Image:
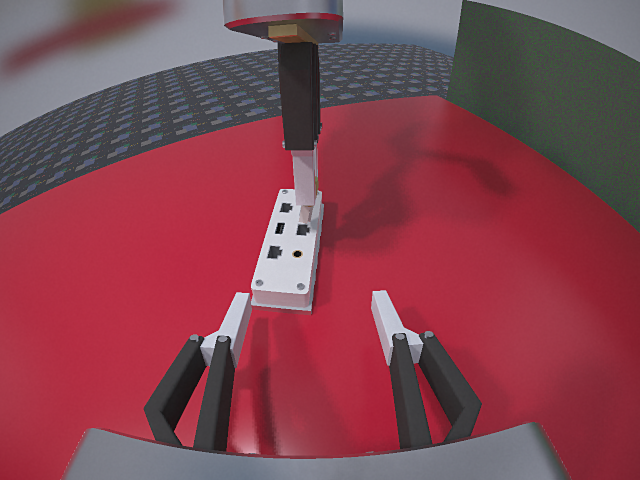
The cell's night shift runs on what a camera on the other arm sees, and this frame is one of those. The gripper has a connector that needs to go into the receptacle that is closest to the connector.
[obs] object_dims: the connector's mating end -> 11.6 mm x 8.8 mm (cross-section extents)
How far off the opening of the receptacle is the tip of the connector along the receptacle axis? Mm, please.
11 mm
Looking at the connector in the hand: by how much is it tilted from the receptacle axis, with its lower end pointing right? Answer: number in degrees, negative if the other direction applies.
-11
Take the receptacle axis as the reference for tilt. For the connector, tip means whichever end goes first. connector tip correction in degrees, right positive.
11
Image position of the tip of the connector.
(303, 219)
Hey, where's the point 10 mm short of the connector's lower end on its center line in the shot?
(305, 207)
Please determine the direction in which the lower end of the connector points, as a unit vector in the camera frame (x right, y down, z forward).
[-0.19, 0.82, 0.54]
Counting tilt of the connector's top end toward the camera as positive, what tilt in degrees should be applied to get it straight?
11°
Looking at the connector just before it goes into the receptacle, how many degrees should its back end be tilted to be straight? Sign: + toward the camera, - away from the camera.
+11°
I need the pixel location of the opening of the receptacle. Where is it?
(302, 229)
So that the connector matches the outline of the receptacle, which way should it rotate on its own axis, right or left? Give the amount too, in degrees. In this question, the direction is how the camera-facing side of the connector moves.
0 degrees
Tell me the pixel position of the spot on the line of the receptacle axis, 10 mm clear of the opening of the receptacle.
(301, 220)
